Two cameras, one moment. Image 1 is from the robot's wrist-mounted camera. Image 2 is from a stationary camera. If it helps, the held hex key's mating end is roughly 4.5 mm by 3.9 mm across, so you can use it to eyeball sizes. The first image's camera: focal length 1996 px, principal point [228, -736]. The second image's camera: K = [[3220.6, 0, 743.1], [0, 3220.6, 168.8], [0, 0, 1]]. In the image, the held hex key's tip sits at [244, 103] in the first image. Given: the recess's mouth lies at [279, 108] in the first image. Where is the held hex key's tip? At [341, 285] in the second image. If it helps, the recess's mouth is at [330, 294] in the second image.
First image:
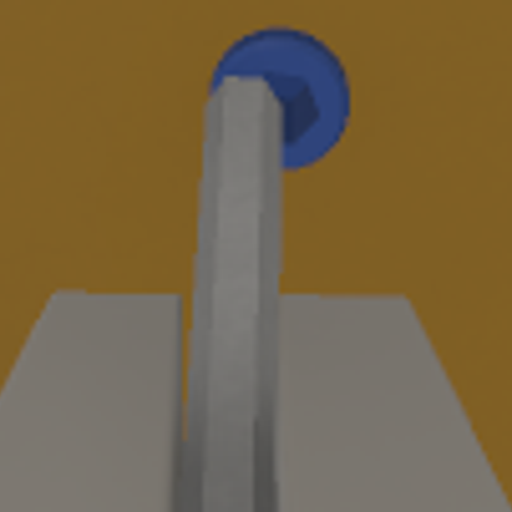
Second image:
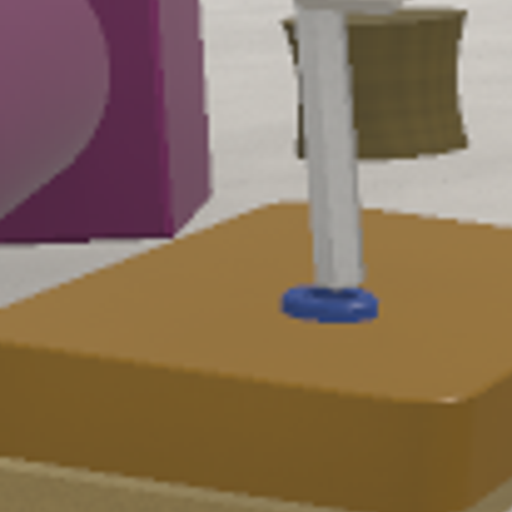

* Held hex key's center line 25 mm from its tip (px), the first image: [231, 436]
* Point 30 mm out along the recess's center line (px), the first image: [276, 447]
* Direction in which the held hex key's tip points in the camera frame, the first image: [0.03, -0.23, 0.97]
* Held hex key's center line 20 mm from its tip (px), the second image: [323, 58]
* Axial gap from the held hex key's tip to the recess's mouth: 0 mm
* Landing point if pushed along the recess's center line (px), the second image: [340, 290]
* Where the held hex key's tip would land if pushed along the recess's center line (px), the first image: [244, 99]

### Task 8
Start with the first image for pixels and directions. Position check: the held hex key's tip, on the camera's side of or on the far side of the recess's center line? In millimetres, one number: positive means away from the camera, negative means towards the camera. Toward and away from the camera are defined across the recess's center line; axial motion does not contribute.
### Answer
0

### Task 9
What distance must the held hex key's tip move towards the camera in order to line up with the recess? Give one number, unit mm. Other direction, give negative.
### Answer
0

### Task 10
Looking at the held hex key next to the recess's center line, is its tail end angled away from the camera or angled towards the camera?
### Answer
Away

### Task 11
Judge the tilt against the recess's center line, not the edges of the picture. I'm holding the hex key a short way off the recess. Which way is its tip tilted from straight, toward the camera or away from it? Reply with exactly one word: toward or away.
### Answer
toward

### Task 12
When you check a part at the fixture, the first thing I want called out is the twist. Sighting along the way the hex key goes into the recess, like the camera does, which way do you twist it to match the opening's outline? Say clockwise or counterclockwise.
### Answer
clockwise

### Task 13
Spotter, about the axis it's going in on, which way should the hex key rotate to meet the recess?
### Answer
Clockwise

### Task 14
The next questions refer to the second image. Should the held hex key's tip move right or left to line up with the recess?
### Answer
Left

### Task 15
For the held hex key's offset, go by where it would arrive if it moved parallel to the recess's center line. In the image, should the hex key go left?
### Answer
Yes
